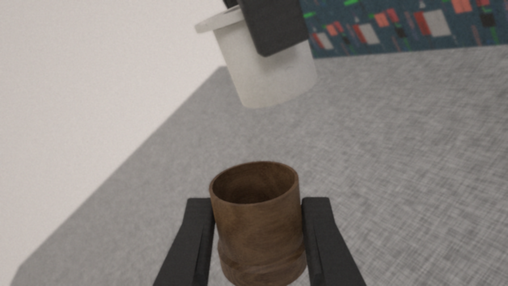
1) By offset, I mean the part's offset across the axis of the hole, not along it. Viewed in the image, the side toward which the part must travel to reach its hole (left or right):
Left

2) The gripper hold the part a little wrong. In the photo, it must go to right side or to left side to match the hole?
Left side

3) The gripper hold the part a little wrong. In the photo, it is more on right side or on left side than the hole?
Right side

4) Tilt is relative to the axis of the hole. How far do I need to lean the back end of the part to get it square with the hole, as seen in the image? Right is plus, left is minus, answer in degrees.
13°

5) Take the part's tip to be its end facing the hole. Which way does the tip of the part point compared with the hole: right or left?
Right

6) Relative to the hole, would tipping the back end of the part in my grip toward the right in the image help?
Yes

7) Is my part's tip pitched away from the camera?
Yes.

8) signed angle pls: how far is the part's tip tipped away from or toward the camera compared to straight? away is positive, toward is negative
+6°
